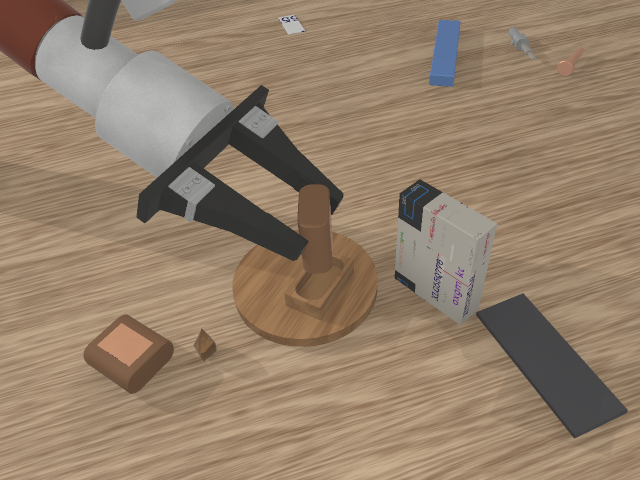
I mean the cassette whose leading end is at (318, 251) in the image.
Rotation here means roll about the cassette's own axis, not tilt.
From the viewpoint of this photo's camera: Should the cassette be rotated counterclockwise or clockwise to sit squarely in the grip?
Clockwise

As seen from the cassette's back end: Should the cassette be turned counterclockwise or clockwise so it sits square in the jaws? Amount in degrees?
Clockwise, 28 degrees

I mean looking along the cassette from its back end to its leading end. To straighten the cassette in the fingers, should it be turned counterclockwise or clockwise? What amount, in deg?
Clockwise, 28 degrees
